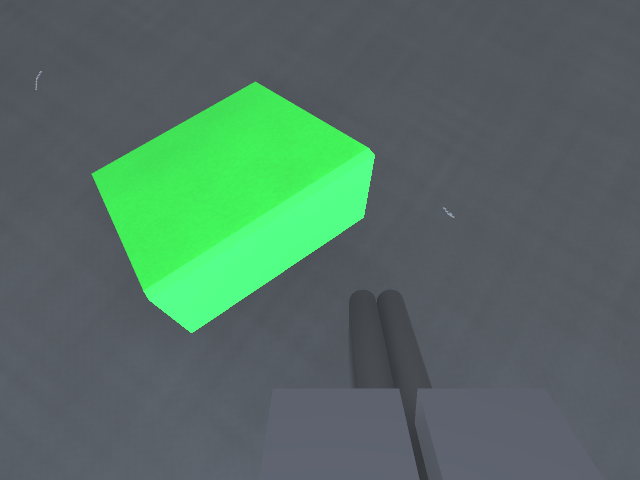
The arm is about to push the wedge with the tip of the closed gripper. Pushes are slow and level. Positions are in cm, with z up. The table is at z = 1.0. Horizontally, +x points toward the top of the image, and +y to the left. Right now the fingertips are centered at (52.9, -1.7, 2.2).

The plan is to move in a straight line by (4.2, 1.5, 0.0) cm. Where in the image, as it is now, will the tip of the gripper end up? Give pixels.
(302, 150)

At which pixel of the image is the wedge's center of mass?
(234, 199)

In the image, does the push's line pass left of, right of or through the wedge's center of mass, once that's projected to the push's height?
Right of it

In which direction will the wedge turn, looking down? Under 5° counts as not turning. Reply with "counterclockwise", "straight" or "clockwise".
counterclockwise

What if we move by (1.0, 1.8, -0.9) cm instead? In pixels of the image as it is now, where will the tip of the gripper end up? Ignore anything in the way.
(289, 294)

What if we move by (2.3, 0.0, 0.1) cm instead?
(370, 223)

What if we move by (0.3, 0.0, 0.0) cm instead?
(373, 315)
